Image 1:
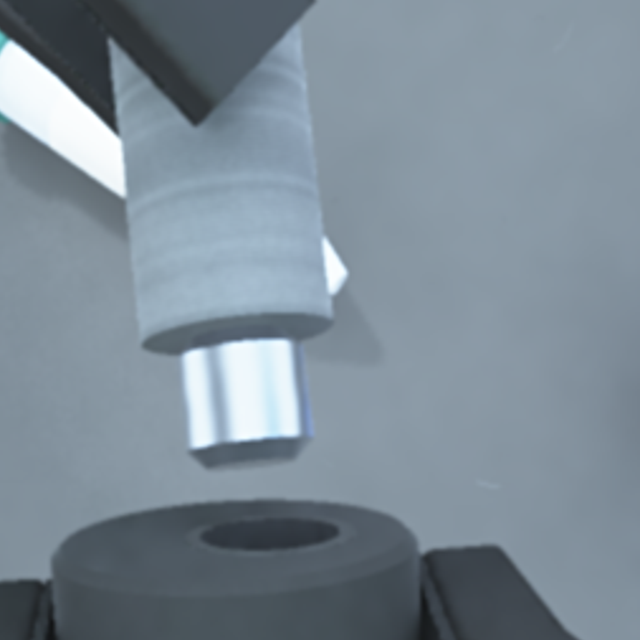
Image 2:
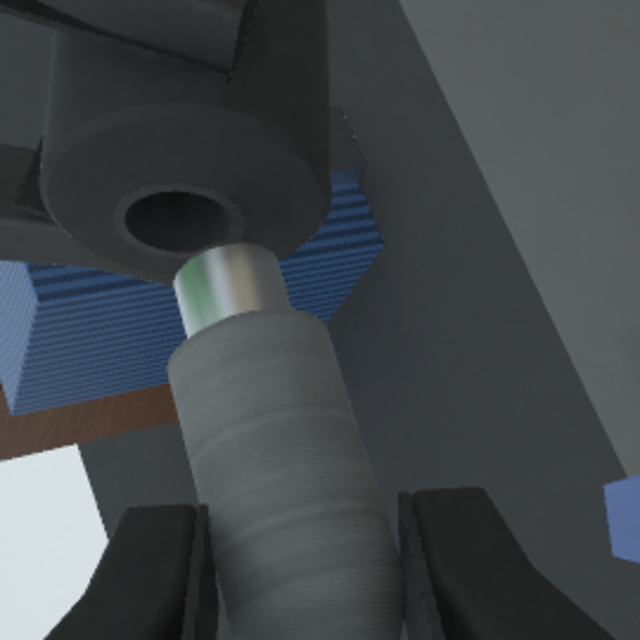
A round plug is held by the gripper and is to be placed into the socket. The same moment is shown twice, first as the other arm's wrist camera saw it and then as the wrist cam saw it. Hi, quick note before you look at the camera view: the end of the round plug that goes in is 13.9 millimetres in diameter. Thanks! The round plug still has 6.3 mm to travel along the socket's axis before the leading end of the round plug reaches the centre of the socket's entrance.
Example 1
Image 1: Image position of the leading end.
(251,464)
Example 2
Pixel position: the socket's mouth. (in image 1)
(270,533)
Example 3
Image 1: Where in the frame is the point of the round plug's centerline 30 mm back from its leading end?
(221,190)
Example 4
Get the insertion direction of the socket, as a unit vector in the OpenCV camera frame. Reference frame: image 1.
[0.06, 0.98, 0.18]
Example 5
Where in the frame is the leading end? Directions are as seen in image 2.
(222,261)
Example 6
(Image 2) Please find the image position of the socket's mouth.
(179,222)
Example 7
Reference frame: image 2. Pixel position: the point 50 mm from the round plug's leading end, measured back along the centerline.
(325,628)
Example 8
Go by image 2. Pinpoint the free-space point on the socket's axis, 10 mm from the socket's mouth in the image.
(176,288)
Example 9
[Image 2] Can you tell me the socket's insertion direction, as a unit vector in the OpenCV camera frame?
[0.00, -0.92, 0.39]
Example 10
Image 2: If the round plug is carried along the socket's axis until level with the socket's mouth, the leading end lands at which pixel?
(223,220)
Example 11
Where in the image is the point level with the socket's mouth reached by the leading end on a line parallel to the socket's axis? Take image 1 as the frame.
(254,522)
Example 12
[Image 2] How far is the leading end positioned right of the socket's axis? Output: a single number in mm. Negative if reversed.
5.9
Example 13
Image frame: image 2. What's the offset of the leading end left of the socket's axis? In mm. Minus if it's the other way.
-5.9
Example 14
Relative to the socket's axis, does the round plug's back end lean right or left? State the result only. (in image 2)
right
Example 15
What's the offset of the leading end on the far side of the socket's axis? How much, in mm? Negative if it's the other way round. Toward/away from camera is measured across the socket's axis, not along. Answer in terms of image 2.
-1.0
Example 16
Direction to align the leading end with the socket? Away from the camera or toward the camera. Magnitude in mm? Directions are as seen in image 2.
away, 1.0 mm
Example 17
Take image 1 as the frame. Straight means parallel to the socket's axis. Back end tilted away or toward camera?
away
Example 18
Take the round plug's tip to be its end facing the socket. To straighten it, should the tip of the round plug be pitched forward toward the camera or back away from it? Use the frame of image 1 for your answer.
The tip should be pitched back away from the camera.
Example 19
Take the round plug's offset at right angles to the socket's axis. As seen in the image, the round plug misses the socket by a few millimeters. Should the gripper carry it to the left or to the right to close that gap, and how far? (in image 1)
To the right, 1.6 mm
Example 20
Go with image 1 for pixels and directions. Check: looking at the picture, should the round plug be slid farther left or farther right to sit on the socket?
Farther right
